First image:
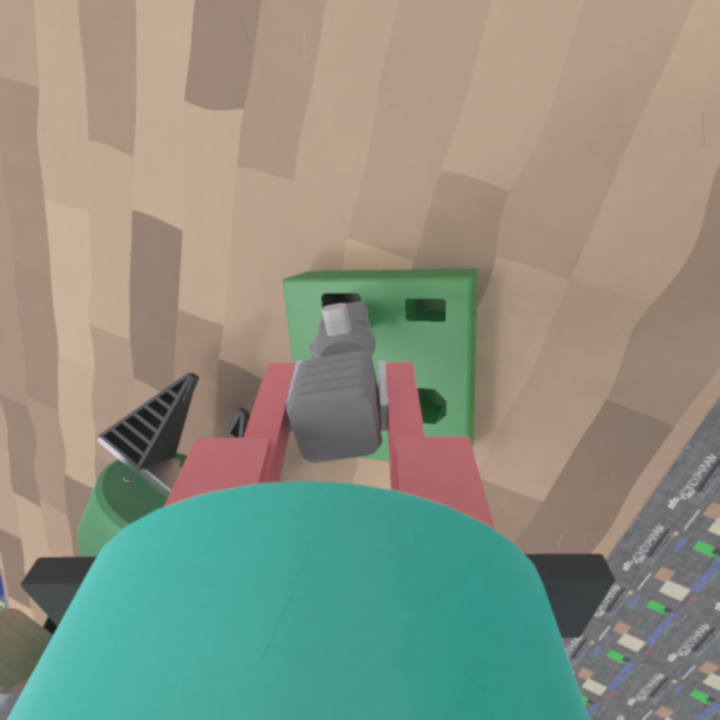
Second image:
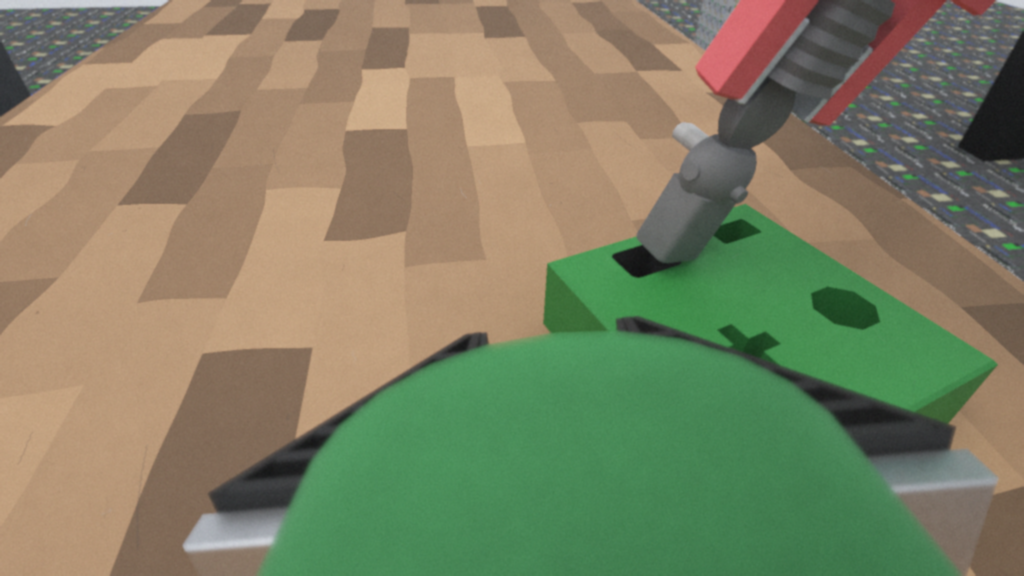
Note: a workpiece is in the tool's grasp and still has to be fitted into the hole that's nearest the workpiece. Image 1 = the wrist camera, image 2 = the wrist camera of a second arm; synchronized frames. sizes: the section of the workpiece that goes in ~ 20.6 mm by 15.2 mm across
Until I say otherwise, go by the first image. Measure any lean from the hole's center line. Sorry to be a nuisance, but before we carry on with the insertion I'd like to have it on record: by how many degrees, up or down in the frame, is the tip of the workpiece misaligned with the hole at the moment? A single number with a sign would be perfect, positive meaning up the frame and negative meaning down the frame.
+7°

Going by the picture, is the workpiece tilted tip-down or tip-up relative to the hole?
tip-up

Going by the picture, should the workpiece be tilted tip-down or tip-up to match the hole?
tip-down

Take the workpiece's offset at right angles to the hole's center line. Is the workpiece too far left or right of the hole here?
right

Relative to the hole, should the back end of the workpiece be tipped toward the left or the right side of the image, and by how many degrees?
Toward the left side, 19 degrees

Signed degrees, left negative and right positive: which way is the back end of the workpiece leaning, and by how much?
+19°

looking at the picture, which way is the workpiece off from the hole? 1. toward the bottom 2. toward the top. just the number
1

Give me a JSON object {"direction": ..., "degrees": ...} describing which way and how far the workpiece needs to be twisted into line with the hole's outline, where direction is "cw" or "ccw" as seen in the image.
{"direction": "cw", "degrees": 5}

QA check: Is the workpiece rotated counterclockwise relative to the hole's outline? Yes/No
Yes

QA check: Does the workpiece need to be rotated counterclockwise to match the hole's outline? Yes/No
No

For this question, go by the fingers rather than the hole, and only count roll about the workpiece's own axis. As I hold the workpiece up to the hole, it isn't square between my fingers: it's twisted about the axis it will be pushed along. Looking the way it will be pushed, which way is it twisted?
Counterclockwise
